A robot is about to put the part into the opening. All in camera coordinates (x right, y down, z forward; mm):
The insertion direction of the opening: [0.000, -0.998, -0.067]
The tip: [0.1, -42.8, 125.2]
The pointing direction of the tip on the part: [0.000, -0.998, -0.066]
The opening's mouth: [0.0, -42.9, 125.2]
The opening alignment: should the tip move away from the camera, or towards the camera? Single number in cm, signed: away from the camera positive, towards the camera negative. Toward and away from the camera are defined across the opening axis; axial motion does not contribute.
0.00
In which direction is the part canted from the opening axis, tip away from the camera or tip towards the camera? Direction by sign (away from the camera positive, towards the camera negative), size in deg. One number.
0
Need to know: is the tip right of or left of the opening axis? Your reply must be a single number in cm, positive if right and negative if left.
0.01
